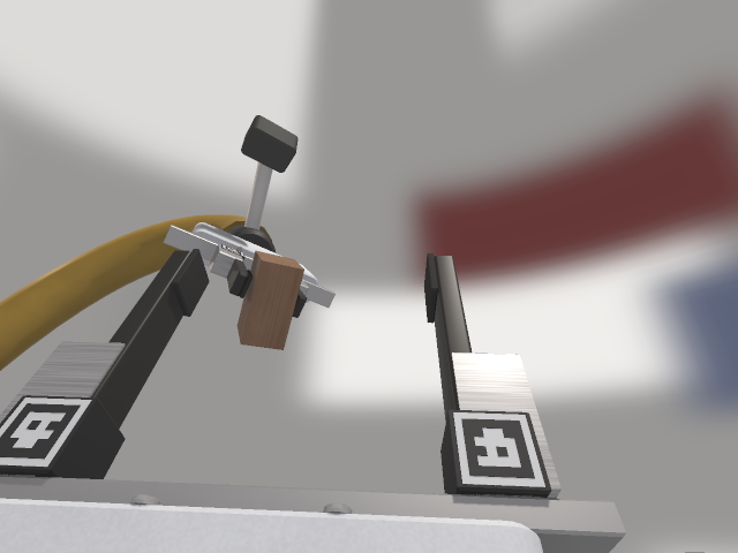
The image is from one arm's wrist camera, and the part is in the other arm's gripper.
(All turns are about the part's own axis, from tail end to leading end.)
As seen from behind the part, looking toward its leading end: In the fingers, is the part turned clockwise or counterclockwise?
clockwise
